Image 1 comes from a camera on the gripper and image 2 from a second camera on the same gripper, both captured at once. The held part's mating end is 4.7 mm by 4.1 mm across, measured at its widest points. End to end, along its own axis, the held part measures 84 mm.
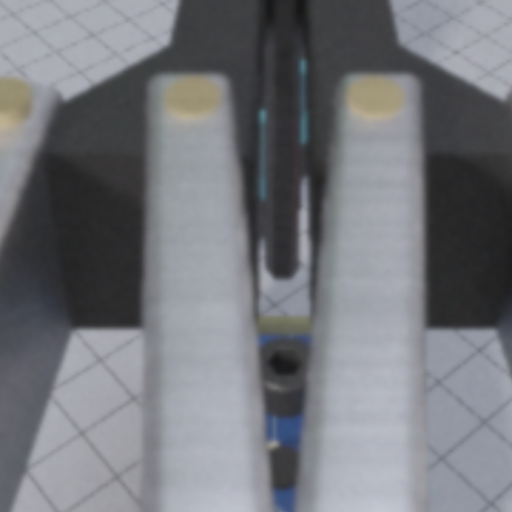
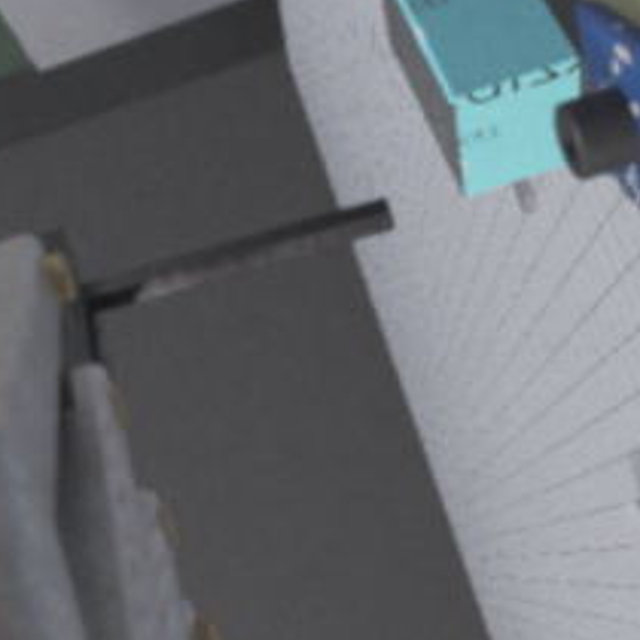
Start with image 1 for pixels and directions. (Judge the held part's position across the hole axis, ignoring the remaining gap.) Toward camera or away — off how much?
2.5 mm toward the camera.
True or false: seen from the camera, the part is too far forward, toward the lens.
True
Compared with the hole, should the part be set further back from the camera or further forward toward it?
Further back
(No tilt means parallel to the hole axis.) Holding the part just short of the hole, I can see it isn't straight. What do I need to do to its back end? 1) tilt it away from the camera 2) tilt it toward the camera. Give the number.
2
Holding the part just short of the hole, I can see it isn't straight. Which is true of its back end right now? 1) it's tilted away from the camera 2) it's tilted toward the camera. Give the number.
1
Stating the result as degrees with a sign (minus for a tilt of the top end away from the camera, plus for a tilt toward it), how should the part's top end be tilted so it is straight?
+4°
